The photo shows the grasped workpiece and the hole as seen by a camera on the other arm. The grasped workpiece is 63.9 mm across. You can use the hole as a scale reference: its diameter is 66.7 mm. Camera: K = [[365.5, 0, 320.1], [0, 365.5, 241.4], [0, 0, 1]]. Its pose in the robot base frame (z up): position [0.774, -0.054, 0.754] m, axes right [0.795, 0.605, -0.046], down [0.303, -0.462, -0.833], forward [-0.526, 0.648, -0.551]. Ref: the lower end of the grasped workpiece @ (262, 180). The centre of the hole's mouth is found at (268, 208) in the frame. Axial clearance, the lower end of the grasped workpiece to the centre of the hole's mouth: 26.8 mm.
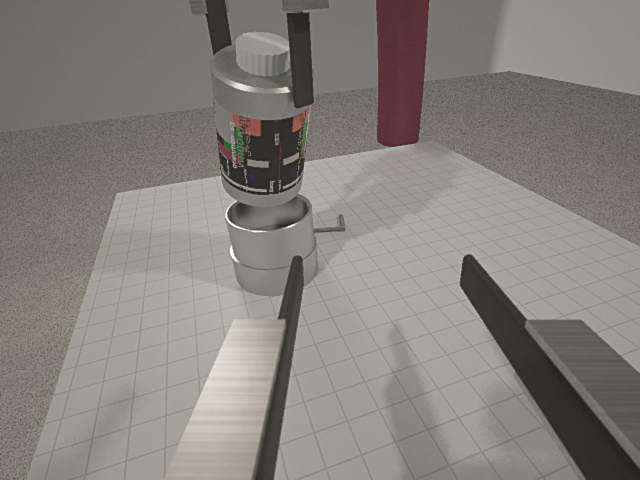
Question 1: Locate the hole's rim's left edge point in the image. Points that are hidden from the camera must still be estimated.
(229, 213)
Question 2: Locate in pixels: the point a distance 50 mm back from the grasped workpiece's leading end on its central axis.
(262, 126)
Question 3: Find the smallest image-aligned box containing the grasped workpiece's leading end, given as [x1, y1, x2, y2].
[224, 157, 299, 206]
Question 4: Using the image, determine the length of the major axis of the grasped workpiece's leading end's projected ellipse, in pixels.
75 px
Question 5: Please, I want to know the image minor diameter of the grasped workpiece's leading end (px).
49 px
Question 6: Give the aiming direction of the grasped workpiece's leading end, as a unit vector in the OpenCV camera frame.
[-0.13, 0.64, 0.76]
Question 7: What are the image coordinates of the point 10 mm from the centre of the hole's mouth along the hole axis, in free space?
(267, 198)
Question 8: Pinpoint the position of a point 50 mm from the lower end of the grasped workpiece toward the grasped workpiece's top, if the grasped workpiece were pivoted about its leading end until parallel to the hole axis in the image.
(253, 117)
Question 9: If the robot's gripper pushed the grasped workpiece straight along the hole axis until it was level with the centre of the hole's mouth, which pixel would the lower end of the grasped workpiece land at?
(266, 209)
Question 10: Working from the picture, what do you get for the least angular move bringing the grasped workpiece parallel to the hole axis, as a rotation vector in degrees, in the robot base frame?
[-7, -18, 0]
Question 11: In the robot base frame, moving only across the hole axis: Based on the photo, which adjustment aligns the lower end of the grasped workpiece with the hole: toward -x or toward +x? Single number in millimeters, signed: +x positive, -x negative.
0.2
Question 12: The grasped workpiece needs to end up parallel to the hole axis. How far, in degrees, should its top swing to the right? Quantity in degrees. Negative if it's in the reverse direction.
-7
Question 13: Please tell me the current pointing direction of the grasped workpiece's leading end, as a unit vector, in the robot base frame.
[-0.31, 0.12, -0.94]
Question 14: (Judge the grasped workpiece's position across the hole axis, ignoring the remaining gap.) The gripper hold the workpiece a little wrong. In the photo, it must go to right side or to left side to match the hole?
Right side
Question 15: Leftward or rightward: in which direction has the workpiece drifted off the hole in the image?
Leftward
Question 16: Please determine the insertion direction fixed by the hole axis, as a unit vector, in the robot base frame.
[0.00, 0.00, -1.00]
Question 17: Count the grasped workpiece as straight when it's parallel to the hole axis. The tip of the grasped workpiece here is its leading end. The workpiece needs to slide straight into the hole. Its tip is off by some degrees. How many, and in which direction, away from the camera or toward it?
18 degrees, away from the camera.
